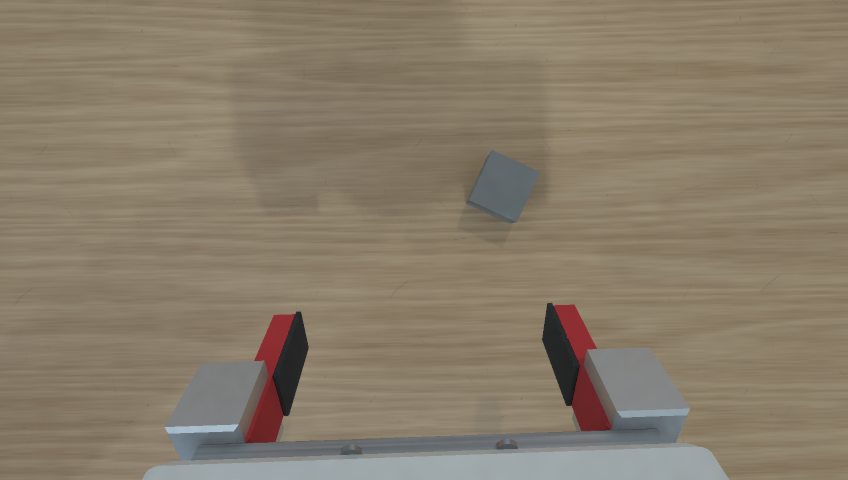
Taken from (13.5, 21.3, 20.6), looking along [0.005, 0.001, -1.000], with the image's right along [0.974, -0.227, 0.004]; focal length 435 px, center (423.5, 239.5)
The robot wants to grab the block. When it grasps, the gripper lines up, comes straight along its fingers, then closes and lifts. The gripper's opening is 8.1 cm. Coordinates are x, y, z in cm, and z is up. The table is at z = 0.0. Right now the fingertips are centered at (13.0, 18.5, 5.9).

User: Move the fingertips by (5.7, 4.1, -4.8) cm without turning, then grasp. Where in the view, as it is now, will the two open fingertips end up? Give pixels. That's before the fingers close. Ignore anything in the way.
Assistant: (437, 189) and (617, 183)

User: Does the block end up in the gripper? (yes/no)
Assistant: yes

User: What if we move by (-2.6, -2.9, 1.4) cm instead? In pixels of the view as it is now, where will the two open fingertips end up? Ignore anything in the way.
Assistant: (233, 451) and (497, 442)

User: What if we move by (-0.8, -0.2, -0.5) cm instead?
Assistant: (287, 338) and (518, 330)

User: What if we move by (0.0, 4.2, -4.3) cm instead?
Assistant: (309, 215) and (494, 209)

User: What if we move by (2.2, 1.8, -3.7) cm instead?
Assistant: (370, 258) and (561, 252)
